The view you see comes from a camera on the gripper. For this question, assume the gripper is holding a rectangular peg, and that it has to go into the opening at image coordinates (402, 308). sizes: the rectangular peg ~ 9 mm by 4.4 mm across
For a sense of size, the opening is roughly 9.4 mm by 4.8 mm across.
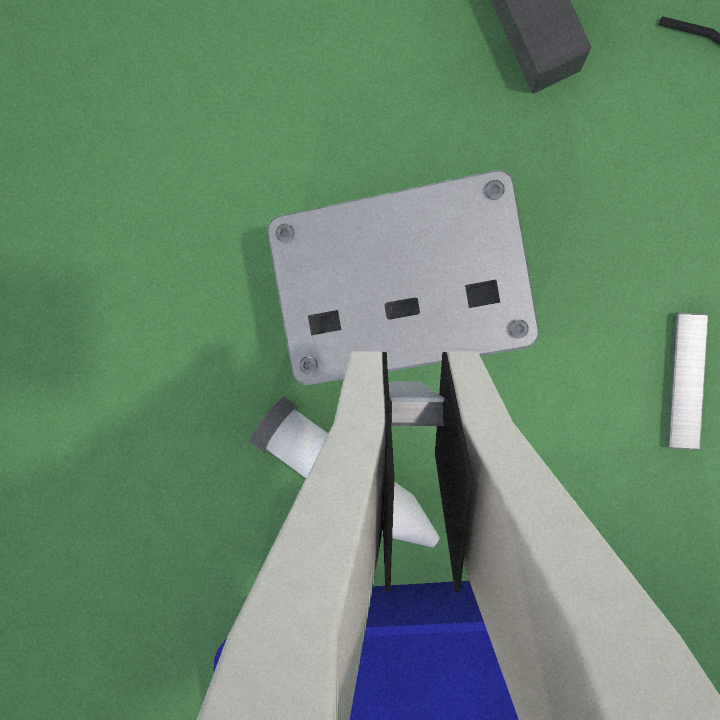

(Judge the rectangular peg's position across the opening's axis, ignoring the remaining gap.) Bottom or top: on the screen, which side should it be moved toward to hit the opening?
top
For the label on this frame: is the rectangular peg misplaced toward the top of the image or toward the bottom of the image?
Bottom
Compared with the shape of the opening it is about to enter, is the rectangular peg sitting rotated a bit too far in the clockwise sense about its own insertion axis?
Yes
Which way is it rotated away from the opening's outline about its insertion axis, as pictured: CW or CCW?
CW
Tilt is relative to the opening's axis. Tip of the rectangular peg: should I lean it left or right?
Right.
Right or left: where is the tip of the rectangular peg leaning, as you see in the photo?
left
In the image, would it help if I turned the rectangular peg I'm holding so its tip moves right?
Yes
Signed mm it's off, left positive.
-3 mm
